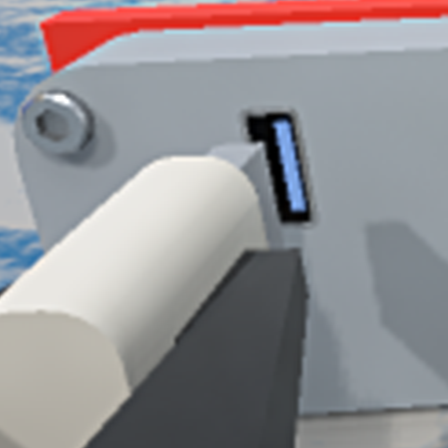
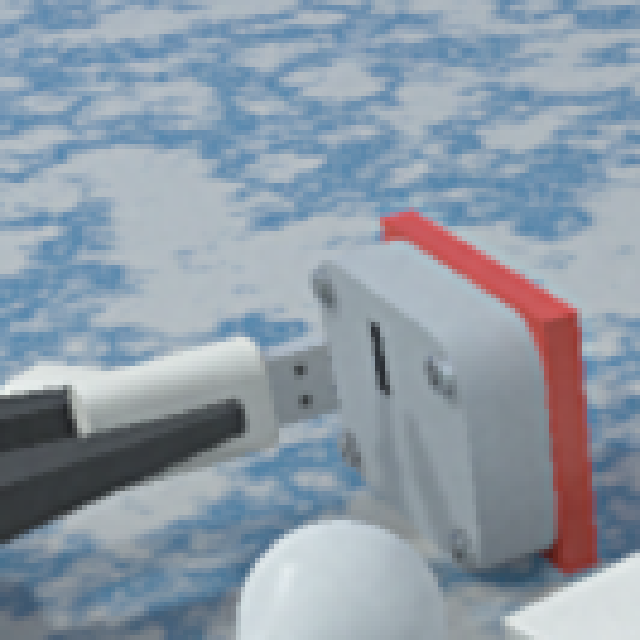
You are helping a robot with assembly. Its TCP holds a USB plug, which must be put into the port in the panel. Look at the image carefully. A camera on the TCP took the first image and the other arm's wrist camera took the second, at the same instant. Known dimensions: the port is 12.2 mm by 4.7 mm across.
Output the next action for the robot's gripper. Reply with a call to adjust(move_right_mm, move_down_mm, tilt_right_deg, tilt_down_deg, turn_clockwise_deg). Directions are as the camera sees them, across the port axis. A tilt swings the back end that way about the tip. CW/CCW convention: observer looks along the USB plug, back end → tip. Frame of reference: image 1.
adjust(-0.1, 0.0, 0, 0, 0)
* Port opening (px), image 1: (279, 169)
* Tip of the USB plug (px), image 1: (252, 201)
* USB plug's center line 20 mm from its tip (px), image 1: (178, 289)
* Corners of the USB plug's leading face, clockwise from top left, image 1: (215, 144), (264, 141), (287, 256), (241, 258)
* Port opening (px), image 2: (379, 358)
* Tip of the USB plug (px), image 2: (329, 372)
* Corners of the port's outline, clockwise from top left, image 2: (368, 319), (380, 327), (390, 397), (379, 388)
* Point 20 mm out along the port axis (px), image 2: (268, 389)
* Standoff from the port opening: 9.2 mm
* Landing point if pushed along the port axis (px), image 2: (379, 358)
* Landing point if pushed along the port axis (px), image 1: (279, 169)
